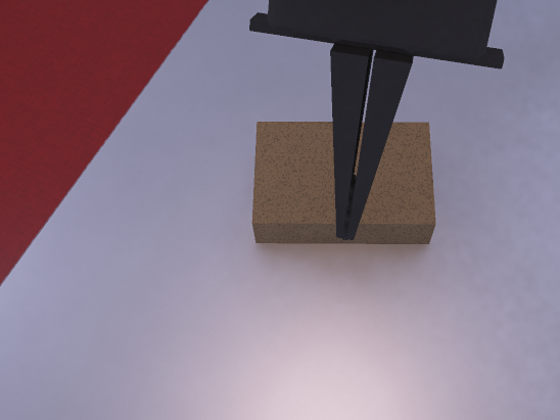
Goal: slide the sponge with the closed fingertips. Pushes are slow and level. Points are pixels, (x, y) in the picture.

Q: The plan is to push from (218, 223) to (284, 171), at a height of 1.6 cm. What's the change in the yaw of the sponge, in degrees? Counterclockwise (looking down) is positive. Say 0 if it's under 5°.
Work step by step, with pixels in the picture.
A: In the picture, it goes mostly right.
The center of mass is at (342, 182).
The push's line passes above the center of mass.
Pushing right, above the center of mass, turns it clockwise.
Answer: -21
